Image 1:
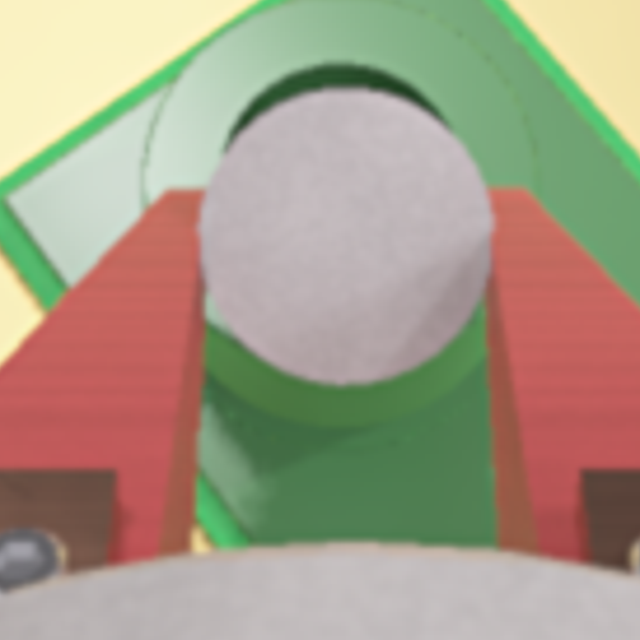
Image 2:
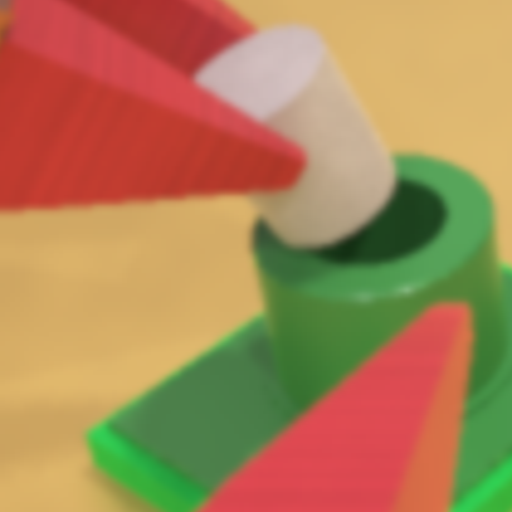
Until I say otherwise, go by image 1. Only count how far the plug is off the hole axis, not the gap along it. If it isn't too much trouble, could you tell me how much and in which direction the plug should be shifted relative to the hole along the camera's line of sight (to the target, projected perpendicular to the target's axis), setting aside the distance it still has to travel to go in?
4.7 mm away from the camera
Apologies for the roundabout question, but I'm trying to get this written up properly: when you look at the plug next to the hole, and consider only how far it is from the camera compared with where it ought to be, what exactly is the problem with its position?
It's too close to the camera
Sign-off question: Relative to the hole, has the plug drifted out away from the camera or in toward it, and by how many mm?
In toward the camera, 4.7 mm
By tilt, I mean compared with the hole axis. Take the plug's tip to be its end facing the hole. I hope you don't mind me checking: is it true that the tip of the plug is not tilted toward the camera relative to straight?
Yes
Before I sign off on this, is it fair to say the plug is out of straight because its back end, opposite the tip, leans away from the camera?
No
